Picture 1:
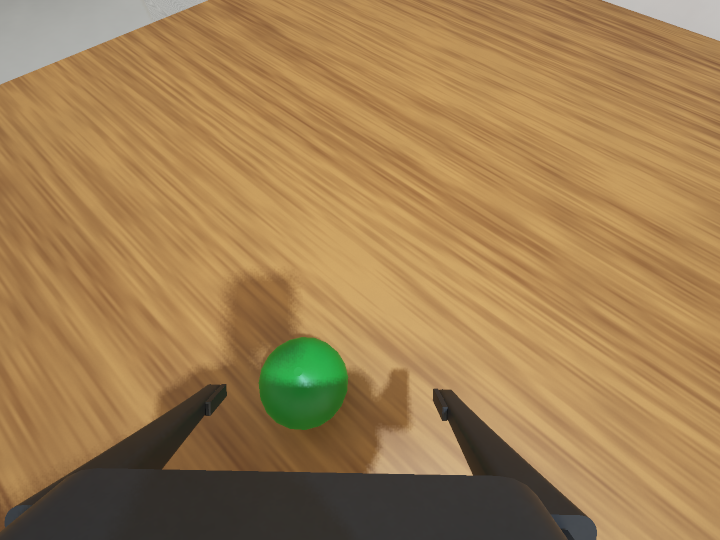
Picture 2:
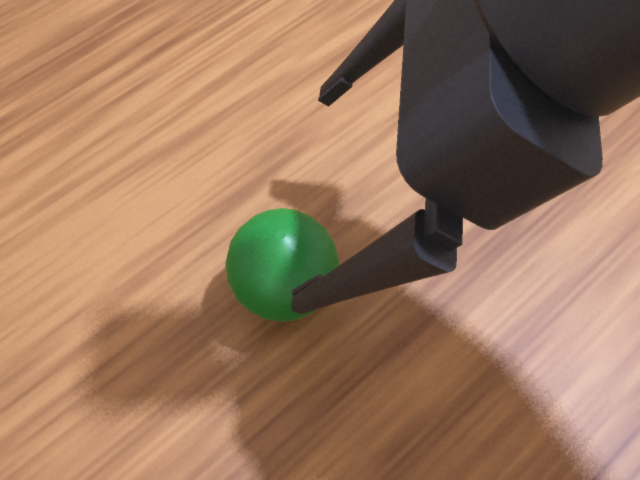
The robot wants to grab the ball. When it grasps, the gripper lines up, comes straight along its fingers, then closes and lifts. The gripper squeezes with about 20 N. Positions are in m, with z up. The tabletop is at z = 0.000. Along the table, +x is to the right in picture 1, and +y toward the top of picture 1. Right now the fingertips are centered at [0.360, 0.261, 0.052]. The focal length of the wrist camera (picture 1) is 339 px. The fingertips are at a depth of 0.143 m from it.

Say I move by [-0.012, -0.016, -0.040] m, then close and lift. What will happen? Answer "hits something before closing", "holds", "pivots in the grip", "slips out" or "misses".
misses

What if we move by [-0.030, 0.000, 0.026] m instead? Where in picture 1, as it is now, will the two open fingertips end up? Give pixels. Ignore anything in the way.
[119, 376] and [364, 381]

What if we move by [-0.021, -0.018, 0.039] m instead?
[103, 427] and [396, 433]

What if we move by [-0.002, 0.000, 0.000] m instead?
[223, 389] and [428, 393]
